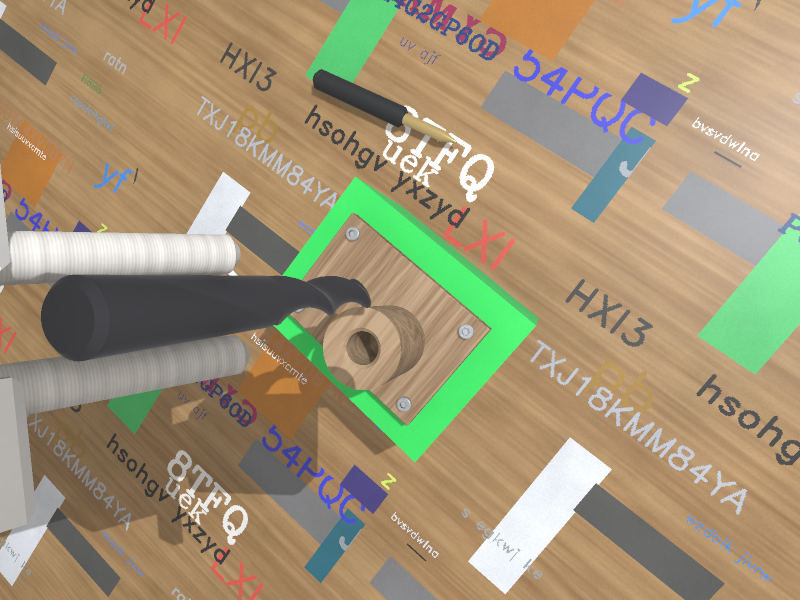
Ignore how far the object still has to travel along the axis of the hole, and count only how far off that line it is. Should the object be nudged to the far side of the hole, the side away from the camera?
Yes
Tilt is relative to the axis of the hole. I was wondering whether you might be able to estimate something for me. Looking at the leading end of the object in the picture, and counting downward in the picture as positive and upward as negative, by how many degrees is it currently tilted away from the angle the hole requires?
-2°
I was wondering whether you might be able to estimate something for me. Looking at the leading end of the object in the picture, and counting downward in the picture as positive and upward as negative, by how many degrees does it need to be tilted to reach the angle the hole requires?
+2°
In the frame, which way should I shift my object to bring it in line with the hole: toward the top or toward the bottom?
bottom
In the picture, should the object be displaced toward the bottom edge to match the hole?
Yes
